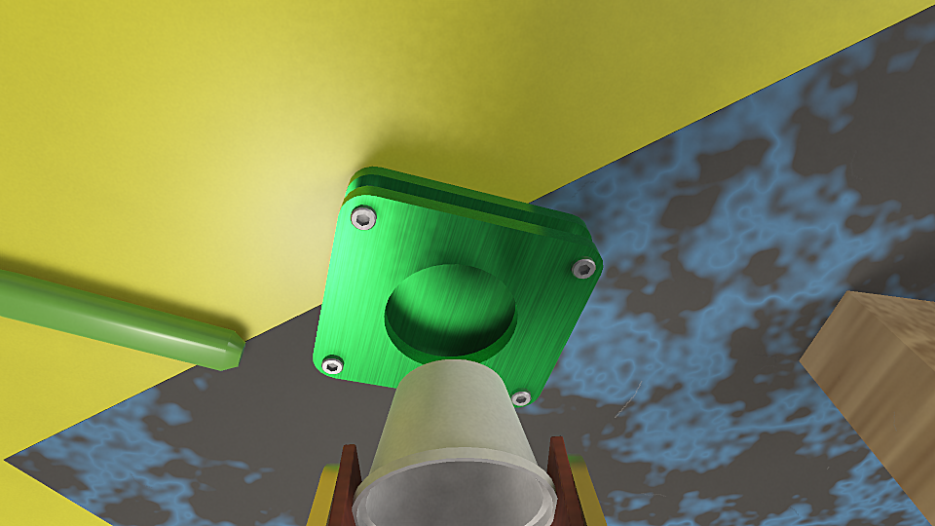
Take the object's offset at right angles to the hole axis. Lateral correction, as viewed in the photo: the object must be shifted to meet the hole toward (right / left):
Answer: Right
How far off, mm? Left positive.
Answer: 0.6 mm
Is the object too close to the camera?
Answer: No.
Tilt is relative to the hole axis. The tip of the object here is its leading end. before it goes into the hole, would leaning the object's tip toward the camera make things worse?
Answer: yes
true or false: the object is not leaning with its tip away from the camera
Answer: true
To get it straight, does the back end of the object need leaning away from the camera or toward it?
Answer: Toward the camera
